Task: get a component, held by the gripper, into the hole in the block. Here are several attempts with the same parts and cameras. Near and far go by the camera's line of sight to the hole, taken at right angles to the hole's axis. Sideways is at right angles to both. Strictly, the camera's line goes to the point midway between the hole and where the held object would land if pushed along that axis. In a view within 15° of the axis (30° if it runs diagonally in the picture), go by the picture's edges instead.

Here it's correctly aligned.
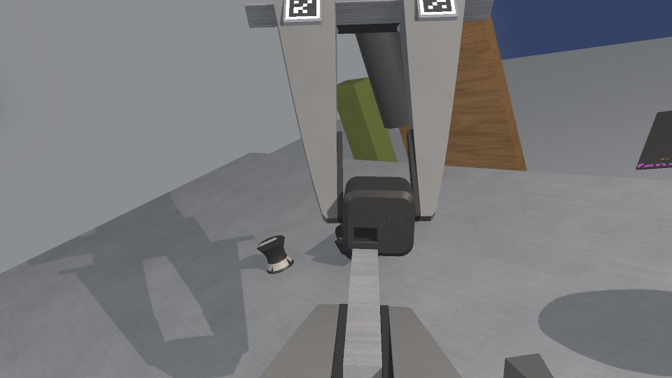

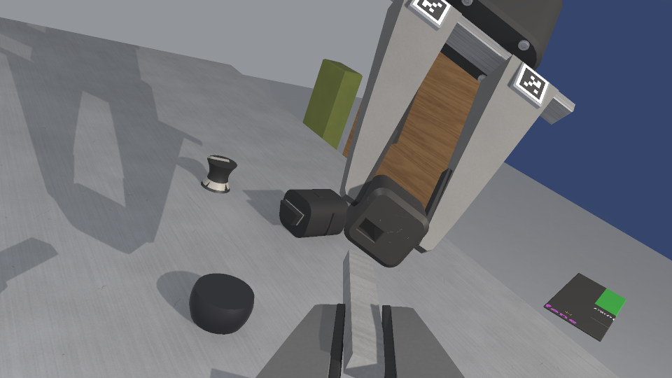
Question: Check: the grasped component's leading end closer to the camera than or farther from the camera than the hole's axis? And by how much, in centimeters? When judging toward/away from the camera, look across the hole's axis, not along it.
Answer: farther, 0.14 cm
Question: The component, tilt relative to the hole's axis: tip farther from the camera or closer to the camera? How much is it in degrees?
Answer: farther, 2.3 deg
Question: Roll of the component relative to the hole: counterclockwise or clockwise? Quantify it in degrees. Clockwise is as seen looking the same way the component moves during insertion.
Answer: counterclockwise, 14.5 deg
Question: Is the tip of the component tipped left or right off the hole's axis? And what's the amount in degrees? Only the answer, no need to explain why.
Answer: left, 2.7 deg
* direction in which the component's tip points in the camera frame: [0.01, -0.23, 0.97]

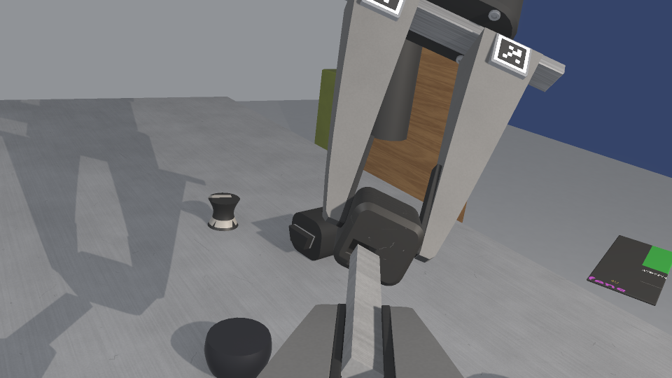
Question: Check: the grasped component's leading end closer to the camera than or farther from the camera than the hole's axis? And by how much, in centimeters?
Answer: closer, 0.10 cm
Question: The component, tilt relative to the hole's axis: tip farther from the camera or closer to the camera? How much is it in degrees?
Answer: 0.0 deg
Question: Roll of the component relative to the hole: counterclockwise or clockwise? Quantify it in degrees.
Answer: clockwise, 4.5 deg
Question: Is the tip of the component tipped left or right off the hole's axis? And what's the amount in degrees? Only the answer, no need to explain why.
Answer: 0.0 deg
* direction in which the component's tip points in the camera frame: [0.06, -0.27, 0.96]

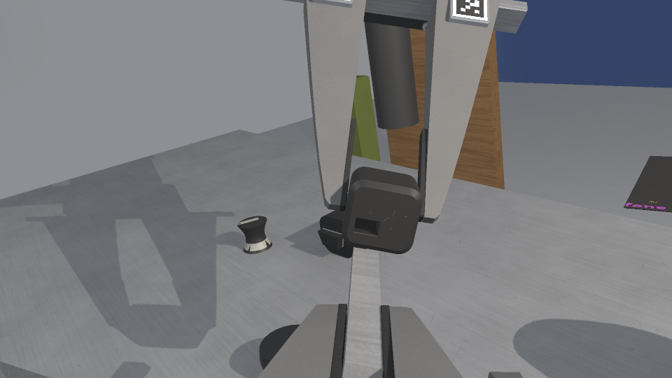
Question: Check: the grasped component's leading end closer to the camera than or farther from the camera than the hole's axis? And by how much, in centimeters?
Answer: farther, 0.43 cm
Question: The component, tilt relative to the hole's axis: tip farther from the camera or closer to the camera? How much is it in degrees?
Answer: 0.0 deg
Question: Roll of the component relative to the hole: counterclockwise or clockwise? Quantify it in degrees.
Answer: counterclockwise, 1.9 deg
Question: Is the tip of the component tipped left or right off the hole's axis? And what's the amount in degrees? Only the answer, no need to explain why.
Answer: 0.0 deg
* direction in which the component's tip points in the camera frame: [0.06, -0.27, 0.96]

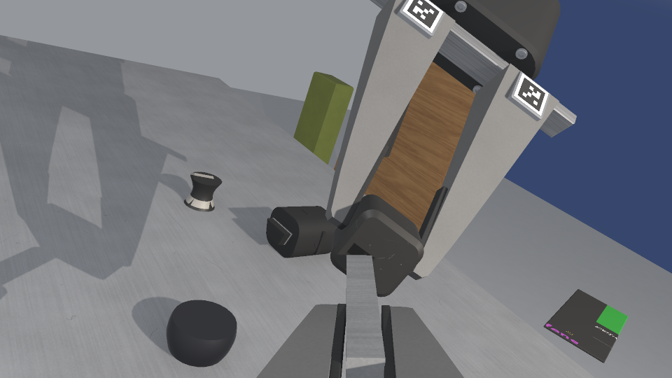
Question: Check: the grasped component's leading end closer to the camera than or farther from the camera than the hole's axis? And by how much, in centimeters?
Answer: 0.00 cm
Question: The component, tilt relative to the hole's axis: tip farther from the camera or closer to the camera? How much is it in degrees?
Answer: farther, 2.0 deg
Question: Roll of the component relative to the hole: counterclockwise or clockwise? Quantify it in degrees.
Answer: counterclockwise, 37.1 deg
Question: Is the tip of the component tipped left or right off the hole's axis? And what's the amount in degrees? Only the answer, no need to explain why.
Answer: left, 1.3 deg
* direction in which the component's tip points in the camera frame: [0.02, -0.21, 0.98]

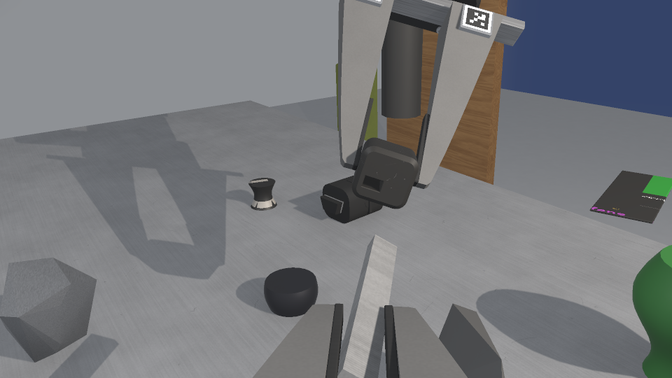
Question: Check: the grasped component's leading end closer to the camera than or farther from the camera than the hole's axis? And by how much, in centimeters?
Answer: farther, 0.09 cm
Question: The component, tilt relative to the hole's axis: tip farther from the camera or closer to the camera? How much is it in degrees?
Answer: closer, 4.8 deg
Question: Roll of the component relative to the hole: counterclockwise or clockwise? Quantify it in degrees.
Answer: clockwise, 11.2 deg
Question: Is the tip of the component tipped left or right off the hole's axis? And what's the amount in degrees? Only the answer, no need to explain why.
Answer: right, 5.3 deg
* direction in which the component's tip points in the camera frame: [0.17, -0.36, 0.92]

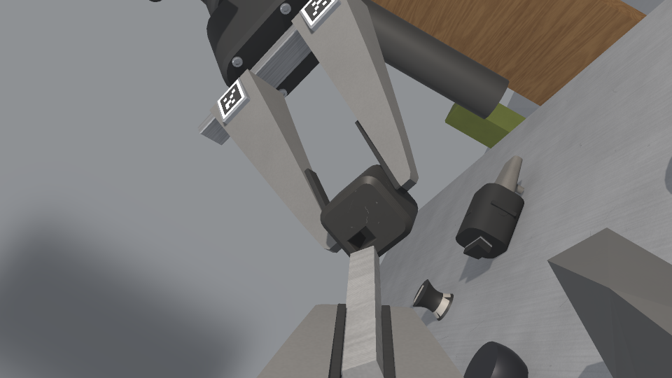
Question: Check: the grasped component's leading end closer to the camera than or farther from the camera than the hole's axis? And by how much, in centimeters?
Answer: farther, 0.14 cm
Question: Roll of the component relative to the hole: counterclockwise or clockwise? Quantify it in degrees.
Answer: clockwise, 20.3 deg
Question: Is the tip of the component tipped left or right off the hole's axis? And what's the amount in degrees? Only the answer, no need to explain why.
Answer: left, 9.8 deg
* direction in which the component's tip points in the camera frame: [0.06, -0.27, 0.96]

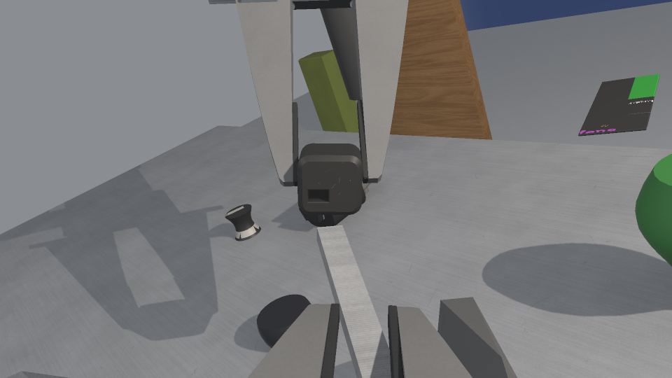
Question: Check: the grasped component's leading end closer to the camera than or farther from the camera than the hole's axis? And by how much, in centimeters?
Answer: closer, 0.36 cm
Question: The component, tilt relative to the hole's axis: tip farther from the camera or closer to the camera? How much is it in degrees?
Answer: closer, 9.8 deg
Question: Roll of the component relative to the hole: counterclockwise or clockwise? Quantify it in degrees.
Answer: 0.0 deg
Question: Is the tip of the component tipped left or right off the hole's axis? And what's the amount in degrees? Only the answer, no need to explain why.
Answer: left, 12.3 deg
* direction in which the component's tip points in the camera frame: [-0.19, -0.48, 0.86]
